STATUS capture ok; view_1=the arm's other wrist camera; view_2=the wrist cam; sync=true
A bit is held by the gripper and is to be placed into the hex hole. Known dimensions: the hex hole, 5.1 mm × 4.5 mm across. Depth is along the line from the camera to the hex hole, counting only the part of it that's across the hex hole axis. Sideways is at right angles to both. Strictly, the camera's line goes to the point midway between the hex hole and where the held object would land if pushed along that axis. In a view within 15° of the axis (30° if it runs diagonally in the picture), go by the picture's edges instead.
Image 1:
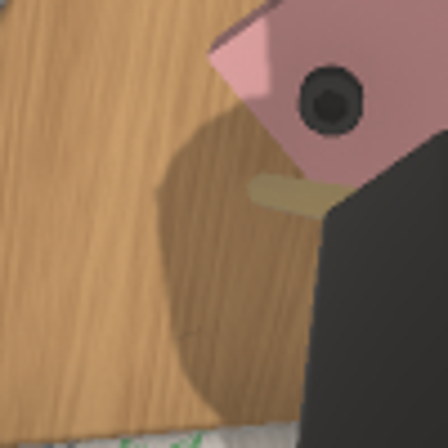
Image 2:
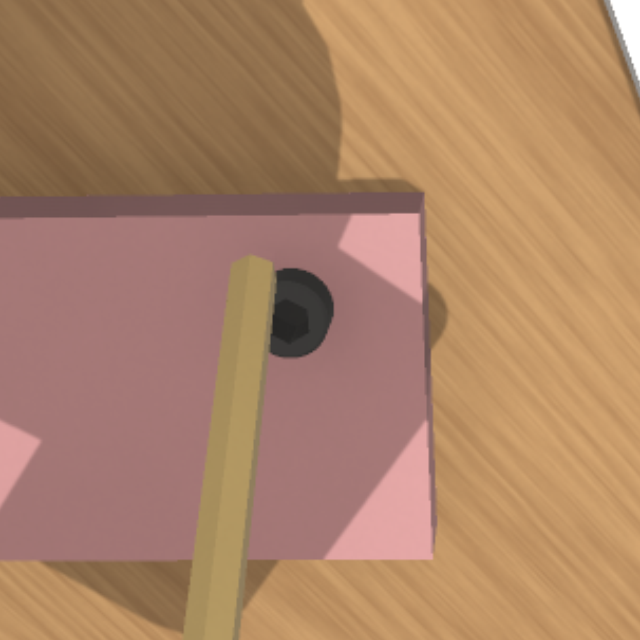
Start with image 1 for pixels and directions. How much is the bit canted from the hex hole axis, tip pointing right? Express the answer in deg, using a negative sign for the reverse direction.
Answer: -17
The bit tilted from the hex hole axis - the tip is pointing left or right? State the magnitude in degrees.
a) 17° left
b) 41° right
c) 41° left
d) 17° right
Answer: a
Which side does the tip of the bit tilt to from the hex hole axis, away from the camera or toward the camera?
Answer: away
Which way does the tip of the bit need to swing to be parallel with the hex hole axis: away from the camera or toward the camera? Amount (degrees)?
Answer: toward, 22°
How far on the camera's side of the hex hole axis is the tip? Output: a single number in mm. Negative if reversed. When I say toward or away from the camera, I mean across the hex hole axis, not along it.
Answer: -7.8
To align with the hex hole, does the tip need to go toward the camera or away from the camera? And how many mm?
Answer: toward, 7.8 mm
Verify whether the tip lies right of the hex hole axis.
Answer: no
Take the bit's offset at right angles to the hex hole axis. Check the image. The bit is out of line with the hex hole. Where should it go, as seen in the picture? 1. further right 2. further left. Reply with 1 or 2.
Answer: 1
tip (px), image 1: [263, 189]
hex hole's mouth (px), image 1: [330, 107]
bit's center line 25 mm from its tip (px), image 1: [324, 201]
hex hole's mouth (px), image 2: [287, 321]
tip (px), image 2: [254, 269]
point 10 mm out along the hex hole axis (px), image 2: [273, 354]
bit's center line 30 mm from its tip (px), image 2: [224, 526]
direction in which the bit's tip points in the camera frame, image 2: [-0.01, -0.80, 0.60]
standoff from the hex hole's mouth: 14.5 mm
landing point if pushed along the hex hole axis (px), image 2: [277, 227]
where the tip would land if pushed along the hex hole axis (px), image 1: [271, 150]
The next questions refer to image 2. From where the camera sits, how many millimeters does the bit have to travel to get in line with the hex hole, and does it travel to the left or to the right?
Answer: 5.2 mm, to the right
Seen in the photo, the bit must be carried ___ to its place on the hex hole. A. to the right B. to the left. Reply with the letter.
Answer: A
